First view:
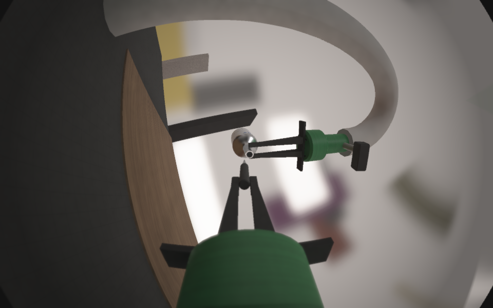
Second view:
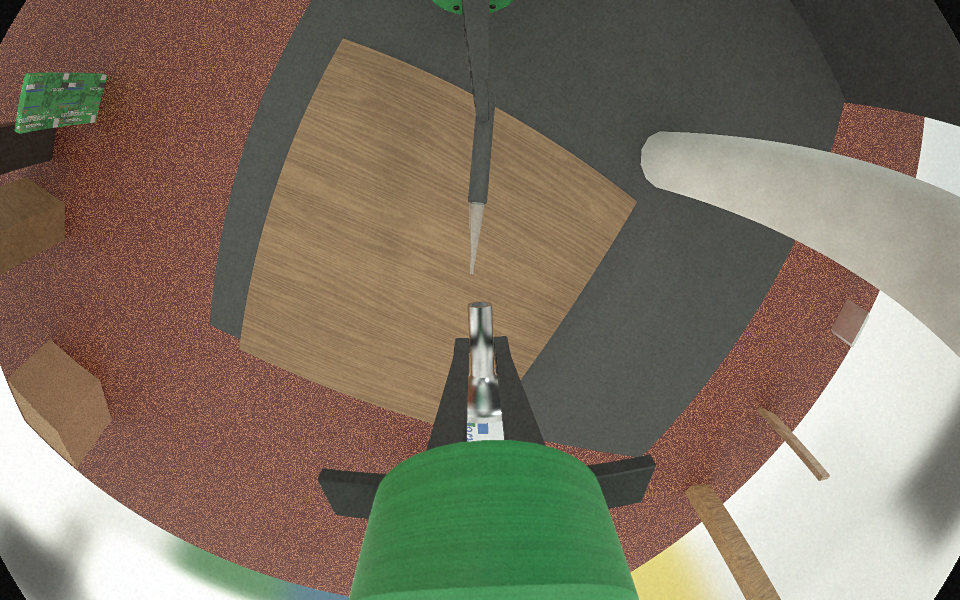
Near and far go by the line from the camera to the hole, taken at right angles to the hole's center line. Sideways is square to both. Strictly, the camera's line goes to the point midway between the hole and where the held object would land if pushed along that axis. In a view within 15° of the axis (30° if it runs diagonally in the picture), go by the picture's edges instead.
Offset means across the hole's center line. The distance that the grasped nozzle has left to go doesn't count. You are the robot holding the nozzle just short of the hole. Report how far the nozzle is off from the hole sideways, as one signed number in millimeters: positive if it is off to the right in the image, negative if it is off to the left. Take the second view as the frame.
-3.9 mm

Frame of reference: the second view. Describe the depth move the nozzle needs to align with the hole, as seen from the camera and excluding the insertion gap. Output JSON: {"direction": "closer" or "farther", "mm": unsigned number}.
{"direction": "closer", "mm": 11.2}

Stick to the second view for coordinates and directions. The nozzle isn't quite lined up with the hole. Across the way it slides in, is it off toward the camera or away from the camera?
away

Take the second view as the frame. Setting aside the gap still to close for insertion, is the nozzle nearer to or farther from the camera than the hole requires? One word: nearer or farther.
farther

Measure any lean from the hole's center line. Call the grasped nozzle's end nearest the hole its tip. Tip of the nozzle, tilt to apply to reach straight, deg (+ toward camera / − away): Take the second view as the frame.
-6.6°

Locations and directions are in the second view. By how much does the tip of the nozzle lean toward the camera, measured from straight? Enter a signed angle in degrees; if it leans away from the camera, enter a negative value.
6.6°

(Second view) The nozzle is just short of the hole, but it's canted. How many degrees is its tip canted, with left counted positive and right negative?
+7.1°
